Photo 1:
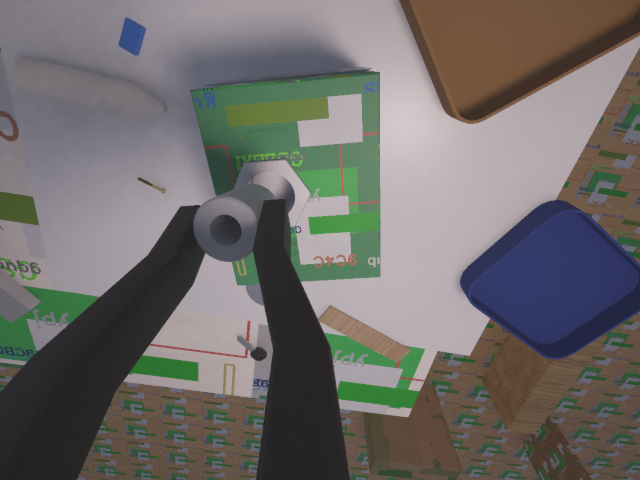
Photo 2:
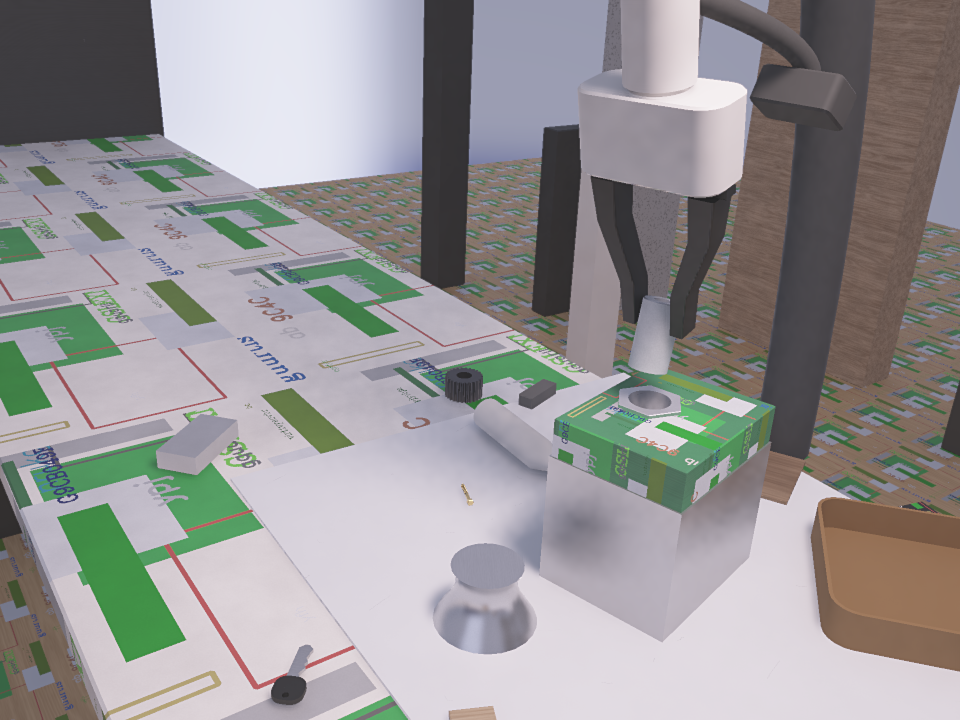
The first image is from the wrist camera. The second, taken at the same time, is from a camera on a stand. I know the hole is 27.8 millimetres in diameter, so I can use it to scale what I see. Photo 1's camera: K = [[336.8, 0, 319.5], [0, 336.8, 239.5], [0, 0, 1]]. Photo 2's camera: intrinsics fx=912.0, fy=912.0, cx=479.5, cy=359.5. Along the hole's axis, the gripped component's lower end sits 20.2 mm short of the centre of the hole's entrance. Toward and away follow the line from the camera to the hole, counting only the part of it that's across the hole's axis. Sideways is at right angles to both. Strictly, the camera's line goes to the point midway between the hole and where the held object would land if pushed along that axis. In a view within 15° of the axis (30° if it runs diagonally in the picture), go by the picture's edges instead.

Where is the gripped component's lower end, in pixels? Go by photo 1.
x=253, y=209

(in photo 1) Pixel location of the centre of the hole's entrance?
x=270, y=196

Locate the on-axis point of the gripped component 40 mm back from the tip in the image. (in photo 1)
x=229, y=227

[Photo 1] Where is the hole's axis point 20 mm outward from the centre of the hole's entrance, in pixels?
x=264, y=210

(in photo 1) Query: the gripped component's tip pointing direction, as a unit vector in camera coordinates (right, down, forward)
[0.04, -0.26, 0.96]

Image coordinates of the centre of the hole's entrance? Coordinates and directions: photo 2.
x=649, y=399

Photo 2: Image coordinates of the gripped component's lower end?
x=647, y=368

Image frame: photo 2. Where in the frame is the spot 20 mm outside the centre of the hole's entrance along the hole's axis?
x=653, y=371

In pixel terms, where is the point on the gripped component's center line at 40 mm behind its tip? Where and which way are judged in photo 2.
x=661, y=308

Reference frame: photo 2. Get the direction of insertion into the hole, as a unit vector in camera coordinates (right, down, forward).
[-0.04, 0.91, 0.41]

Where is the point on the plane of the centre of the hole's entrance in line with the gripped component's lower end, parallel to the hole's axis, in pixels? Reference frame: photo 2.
x=644, y=396

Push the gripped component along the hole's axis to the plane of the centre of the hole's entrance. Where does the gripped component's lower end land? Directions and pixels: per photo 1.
x=260, y=195

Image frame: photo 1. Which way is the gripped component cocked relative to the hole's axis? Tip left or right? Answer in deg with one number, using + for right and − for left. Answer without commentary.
+7

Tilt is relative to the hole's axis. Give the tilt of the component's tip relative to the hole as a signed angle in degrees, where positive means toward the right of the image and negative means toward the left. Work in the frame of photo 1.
+7°

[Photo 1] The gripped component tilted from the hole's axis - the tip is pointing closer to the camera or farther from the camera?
farther
